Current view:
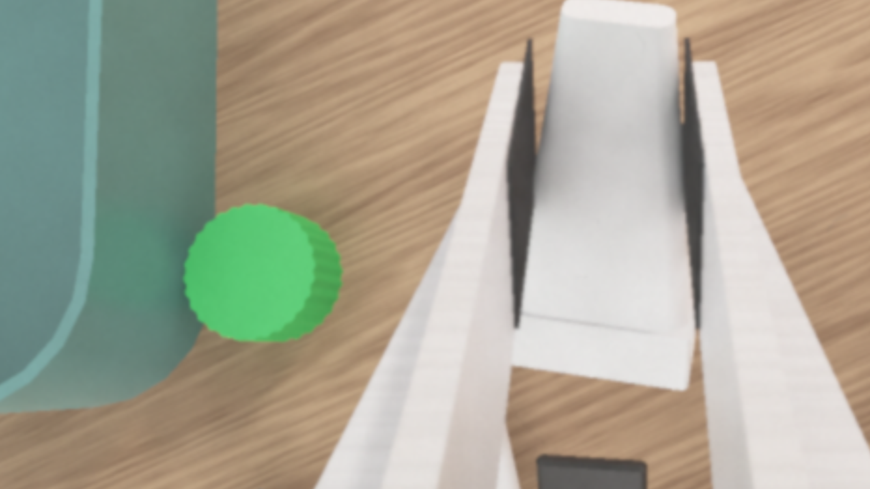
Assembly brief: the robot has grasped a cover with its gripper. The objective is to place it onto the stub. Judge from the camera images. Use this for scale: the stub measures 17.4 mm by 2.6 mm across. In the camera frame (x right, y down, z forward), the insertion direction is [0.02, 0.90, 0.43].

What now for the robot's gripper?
Swing the cover's tail end 4° left and 4° farther from the camera, pivoting on its leading end. Turn it 3° counterclockwise, as seen from its tail end. Move the cover 1.9 mm left and 2.4 mm closer to the camera. Then guide it straight on.
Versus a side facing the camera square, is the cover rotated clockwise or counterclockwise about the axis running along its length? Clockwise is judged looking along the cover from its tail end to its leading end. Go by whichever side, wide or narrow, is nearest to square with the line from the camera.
Clockwise
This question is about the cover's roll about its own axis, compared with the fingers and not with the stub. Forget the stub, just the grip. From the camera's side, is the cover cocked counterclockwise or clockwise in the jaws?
clockwise
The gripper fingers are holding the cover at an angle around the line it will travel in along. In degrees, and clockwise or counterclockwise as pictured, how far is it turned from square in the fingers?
9 degrees, clockwise
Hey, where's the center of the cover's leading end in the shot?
(600, 349)
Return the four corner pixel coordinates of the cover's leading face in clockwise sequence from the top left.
(519, 308), (695, 334), (686, 392), (500, 364)
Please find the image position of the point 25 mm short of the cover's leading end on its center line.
(607, 213)
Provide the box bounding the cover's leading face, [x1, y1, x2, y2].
[500, 308, 695, 392]
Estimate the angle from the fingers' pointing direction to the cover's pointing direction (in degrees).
86
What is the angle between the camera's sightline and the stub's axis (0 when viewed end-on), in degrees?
47
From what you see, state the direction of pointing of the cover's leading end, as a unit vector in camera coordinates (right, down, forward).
[-0.04, 0.87, 0.49]
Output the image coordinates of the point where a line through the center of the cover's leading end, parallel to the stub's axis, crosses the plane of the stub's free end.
(603, 448)
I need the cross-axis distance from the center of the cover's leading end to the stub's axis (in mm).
3.1
